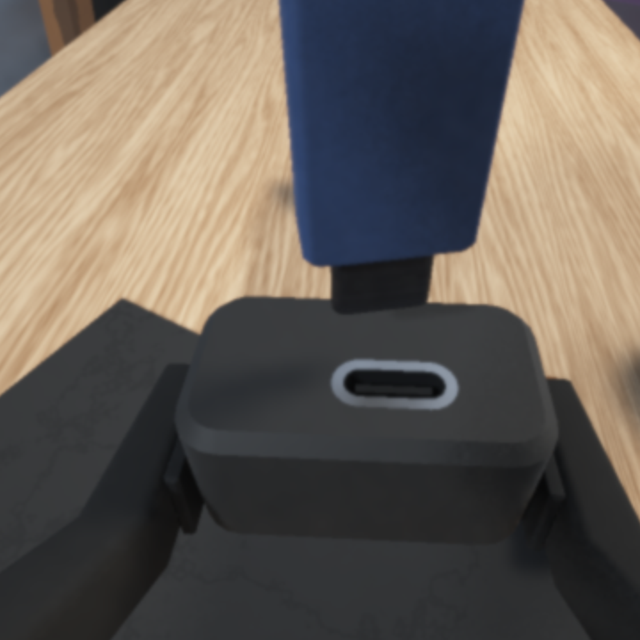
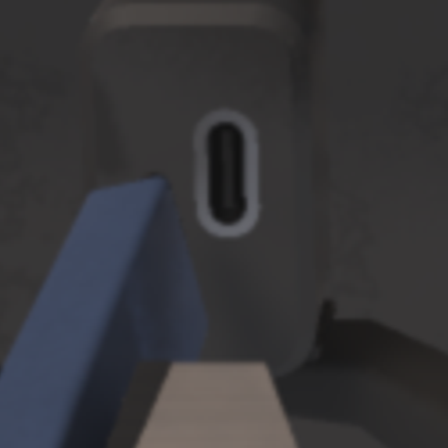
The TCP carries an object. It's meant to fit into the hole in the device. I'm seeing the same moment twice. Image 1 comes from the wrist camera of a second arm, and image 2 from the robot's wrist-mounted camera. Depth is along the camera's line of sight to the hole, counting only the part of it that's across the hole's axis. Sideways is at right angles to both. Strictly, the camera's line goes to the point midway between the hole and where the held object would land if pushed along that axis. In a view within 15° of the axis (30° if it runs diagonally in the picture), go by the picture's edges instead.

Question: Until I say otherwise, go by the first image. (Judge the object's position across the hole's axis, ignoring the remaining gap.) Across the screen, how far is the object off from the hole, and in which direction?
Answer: 2 mm to the left
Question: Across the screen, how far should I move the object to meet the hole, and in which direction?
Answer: 2 mm to the right
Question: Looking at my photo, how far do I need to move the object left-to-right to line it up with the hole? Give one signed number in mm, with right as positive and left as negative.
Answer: +2 mm
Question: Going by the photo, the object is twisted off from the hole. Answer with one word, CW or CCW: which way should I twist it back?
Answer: CW
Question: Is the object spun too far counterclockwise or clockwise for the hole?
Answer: Counterclockwise
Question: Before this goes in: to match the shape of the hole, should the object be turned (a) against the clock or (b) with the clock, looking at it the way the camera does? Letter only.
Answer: b
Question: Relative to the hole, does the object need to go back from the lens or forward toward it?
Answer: Forward toward the lens, 4 mm.
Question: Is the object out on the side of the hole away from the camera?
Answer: Yes
